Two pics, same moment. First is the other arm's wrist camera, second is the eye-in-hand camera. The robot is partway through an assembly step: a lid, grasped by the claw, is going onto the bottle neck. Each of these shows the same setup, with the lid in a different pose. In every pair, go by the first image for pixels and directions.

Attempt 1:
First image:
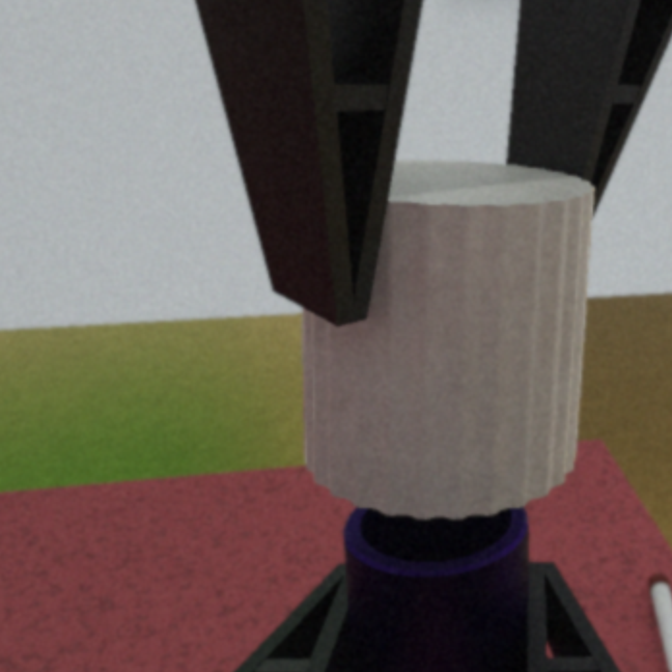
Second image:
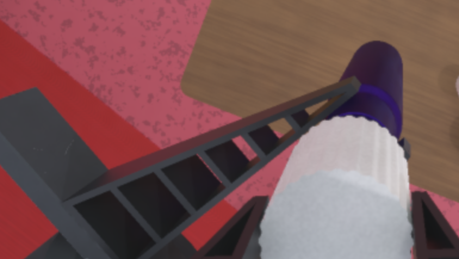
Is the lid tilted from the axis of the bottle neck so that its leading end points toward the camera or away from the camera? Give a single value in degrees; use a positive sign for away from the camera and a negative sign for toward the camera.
1

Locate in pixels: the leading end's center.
[442, 447]

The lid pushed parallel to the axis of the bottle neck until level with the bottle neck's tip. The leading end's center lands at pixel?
[444, 526]

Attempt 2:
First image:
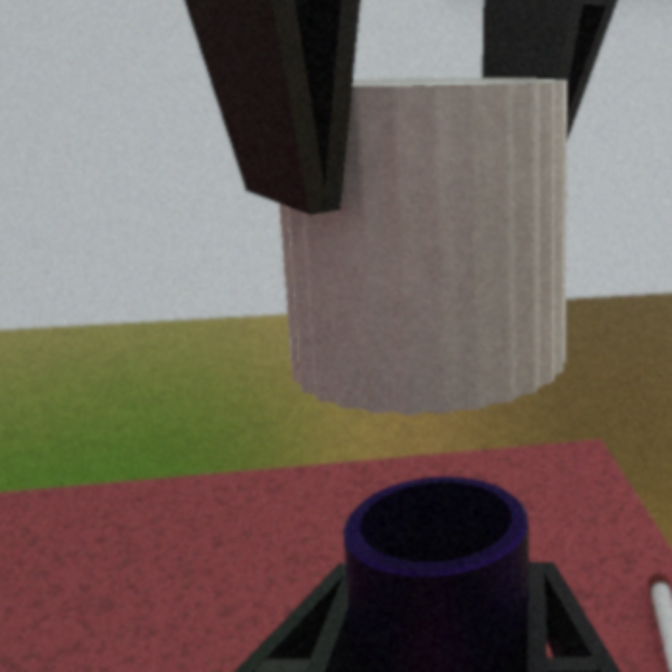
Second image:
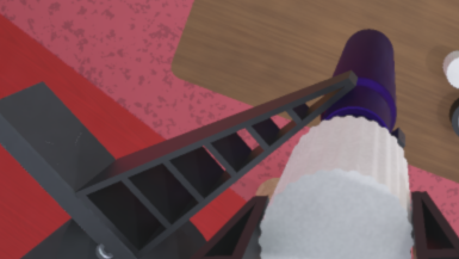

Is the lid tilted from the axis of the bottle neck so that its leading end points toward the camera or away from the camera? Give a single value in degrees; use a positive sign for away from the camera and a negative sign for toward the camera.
0

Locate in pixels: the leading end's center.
[431, 359]

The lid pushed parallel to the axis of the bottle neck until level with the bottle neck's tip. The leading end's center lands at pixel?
[436, 518]

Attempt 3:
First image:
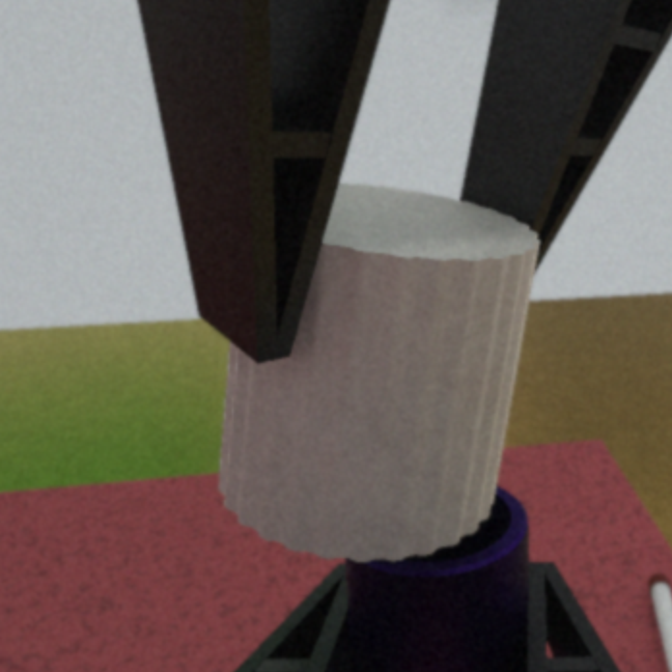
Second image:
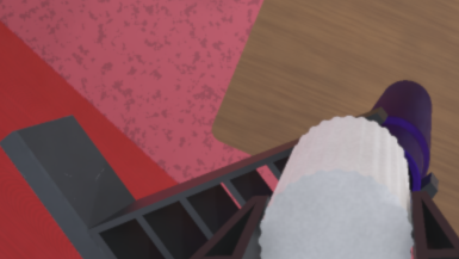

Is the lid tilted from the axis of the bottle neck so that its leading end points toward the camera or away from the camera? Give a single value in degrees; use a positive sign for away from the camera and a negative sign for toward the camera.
3

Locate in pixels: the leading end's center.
[361, 479]

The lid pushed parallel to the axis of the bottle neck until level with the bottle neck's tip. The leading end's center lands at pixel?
[364, 533]

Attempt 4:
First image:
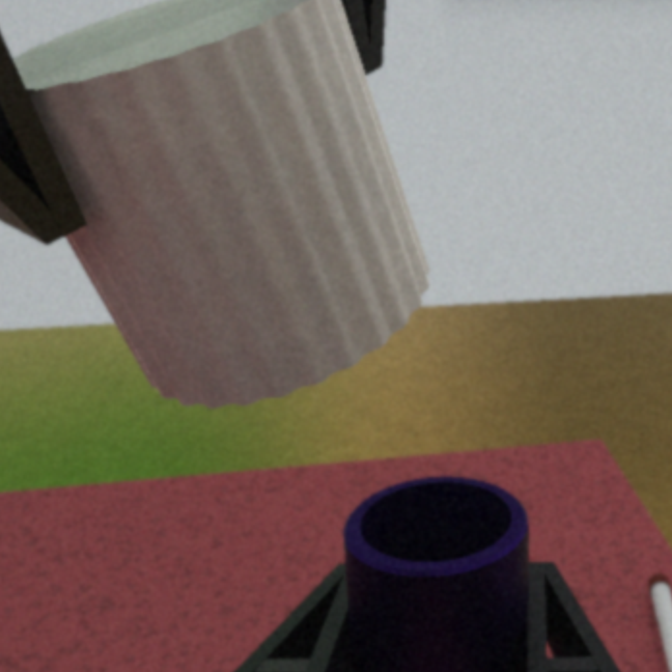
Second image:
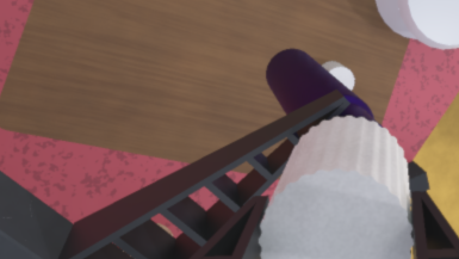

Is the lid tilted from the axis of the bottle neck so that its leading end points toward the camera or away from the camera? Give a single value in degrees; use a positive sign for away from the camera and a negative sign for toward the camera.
14

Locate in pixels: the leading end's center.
[290, 310]

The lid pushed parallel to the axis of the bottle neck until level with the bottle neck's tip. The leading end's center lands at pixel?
[308, 541]
